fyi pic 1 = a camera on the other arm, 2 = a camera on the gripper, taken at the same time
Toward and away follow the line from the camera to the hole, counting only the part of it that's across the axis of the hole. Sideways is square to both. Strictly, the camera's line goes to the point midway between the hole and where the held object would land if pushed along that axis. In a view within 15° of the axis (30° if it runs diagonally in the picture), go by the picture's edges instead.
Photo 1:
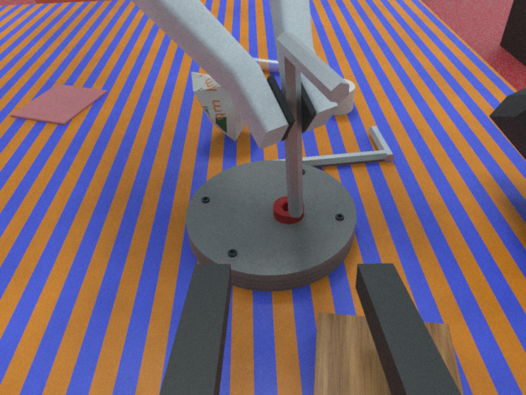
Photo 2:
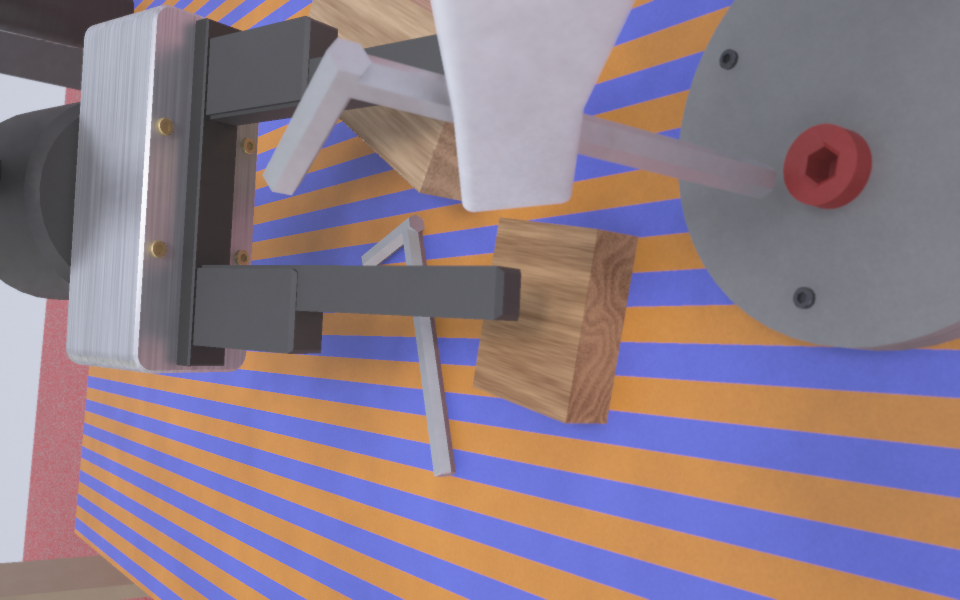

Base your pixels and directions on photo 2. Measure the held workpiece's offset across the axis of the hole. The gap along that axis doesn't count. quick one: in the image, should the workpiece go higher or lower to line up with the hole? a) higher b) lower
a

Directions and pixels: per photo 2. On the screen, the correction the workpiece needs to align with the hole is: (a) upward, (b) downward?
(a) upward

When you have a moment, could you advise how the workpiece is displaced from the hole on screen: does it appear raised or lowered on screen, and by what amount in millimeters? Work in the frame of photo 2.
Lowered, 5.5 mm

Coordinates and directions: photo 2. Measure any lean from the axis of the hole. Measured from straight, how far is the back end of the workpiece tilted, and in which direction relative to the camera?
9°, away from the camera

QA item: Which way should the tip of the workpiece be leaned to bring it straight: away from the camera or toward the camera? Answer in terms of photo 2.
The tip should be leaned 9° away from the camera.

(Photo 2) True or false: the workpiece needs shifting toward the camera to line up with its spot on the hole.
True

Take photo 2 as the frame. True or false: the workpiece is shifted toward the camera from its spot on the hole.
False
